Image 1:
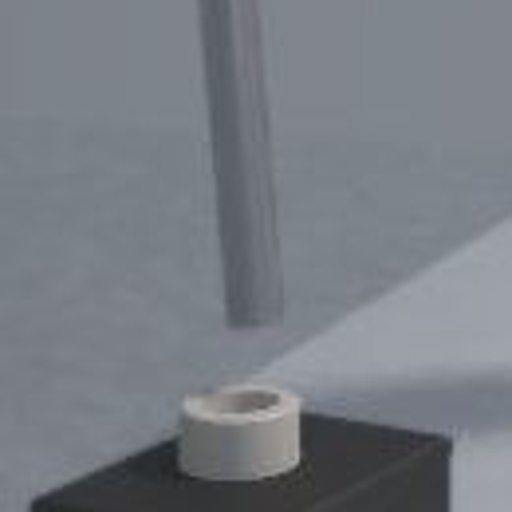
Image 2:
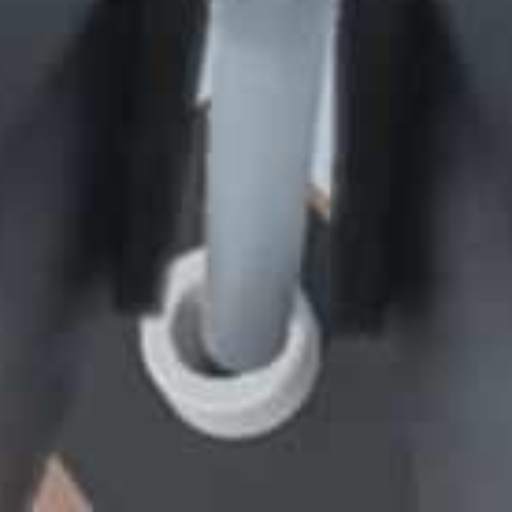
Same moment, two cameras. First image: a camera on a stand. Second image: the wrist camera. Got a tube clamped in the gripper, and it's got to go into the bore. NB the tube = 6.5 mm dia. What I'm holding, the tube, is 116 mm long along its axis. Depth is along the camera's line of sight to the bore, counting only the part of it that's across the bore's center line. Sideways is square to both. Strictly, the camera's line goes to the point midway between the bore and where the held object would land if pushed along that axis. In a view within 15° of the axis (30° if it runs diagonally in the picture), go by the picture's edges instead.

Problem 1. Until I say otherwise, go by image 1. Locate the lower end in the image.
(257, 325)
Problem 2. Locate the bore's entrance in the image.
(239, 401)
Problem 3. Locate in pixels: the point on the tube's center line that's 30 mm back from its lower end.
(233, 57)
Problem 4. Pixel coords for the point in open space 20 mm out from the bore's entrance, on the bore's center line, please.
(239, 222)
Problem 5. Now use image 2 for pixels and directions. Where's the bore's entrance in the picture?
(223, 323)
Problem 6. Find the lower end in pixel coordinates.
(246, 328)
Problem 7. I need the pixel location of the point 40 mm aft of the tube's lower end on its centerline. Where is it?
(267, 86)
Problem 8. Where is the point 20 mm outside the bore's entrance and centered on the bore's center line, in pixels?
(171, 229)
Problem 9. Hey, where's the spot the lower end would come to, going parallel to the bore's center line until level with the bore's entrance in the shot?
(263, 360)
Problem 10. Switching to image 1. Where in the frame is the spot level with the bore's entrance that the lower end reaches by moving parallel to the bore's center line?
(257, 390)
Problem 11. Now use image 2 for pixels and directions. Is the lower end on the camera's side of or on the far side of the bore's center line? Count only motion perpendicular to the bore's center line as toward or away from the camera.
Camera's side
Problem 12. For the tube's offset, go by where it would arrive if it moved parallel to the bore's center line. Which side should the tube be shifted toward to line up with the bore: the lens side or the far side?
the far side
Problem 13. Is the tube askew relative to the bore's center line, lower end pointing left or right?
Left
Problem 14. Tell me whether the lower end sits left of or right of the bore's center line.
Right
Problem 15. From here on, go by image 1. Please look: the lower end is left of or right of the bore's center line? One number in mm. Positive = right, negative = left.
1.9
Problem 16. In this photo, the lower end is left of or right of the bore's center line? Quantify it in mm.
Right, 1.9 mm
